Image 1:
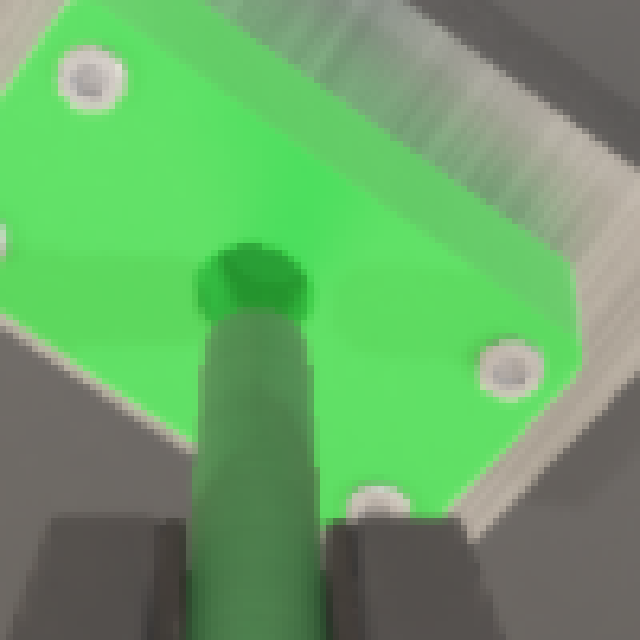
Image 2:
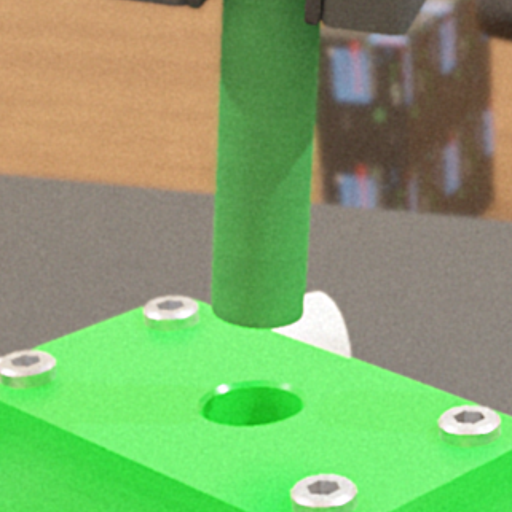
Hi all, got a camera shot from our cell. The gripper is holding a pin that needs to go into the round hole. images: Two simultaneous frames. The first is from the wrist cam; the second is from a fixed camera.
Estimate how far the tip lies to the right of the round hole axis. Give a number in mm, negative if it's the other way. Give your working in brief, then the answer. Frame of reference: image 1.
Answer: Tip at x=255, y=357, round hole at x=253, y=297
Gap along the axis ≈ 10.5 mm
Pushed straight in, it lands at x=270, y=301
Its miss has a component of 17.1 px to the right
Scale that way ≈ 11.1 px/mm
Offset = 17.1 / 11.1 = 1.5 mm
Answer: 1.5

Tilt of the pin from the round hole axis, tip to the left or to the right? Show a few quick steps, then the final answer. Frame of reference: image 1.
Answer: Tip at x=255, y=357
30 mm back along its center line: x=255, y=569
If it were straight, that would be at x=202, y=567
The difference has a component of 52.4 px to the right
At about 14.64 px/mm, that's 52.4 / 14.64 = 3.6 mm
Its back end leans asin(3.6 / 30) = 7° that way, so its tip points to the left
Answer: Left

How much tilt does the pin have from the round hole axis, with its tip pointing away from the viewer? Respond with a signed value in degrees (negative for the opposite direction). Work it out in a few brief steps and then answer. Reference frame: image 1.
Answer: Tip at x=255, y=357
30 mm back along its center line: x=255, y=569
If it were straight, that would be at x=202, y=567
The difference has a component of 9.4 px toward the viewer
At about 11.36 px/mm, that's 9.4 / 11.36 = 0.8 mm
Its back end leans asin(0.8 / 30) = 2° that way, so its tip points away from the viewer
Answer: 2
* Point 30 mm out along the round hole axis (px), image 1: x=203, y=479
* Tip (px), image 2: x=257, y=310
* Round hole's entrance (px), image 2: x=251, y=403
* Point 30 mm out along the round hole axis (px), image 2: x=227, y=120
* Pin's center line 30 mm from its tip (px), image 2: x=271, y=16
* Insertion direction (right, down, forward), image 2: [0.02, 0.87, 0.49]
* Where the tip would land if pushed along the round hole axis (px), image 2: x=265, y=404
